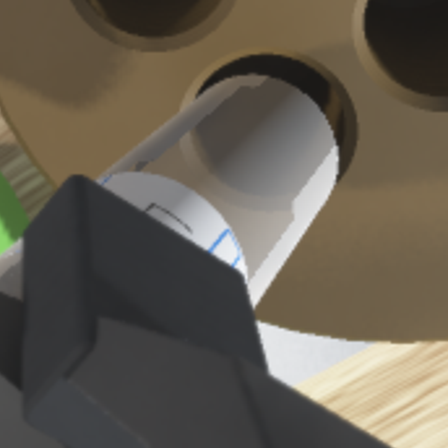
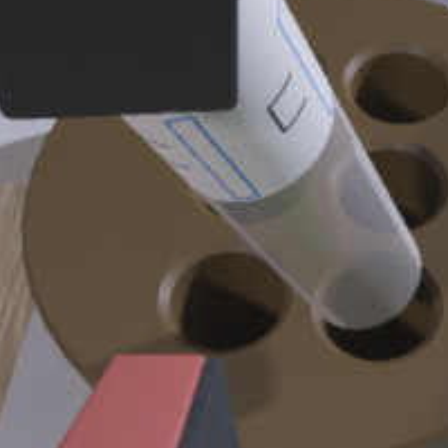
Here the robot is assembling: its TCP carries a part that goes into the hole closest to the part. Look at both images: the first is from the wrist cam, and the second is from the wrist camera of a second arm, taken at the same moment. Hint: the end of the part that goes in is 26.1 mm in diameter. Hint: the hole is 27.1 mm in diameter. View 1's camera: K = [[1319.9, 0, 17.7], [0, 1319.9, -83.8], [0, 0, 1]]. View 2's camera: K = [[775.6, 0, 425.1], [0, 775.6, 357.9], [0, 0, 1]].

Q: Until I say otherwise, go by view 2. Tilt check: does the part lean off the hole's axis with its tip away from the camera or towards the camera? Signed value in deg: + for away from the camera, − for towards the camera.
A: 7
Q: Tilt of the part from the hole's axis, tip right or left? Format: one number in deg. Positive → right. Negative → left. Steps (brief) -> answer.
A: Tip at (363, 274)
50 mm back along its center line: (270, 149)
If it were straight, that would be at (353, 107)
The difference has a component of 84.9 px left
At about 6.28 px/mm, that's 84.9 / 6.28 = 13.5 mm
Its back end leans asin(13.5 / 50) = 16° that way, so its tip points right
Answer: 16
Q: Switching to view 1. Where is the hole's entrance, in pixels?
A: (266, 130)
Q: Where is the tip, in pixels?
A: (259, 150)
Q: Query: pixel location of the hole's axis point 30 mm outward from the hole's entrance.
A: (272, 208)
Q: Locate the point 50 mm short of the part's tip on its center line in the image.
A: (163, 254)
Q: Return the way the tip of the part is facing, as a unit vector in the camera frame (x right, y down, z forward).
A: [0.42, -0.11, 0.90]
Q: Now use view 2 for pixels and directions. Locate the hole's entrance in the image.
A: (377, 305)
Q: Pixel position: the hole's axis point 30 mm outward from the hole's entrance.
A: (374, 230)
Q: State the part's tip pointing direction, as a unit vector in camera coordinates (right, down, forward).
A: [0.22, 0.30, 0.93]
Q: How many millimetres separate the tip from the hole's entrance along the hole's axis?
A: 13.7 mm
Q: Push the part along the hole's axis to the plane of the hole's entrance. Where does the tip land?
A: (365, 305)
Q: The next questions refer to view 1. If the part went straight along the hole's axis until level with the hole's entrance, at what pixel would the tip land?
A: (257, 118)
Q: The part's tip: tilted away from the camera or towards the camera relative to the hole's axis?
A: away
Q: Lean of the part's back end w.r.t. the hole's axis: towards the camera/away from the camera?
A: towards
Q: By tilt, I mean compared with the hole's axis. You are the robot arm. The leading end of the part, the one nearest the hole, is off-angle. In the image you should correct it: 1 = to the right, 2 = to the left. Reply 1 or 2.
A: 2
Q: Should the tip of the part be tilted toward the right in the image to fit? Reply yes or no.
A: no
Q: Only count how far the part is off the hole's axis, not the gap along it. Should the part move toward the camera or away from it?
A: away
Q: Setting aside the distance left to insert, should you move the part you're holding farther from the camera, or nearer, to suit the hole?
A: Farther
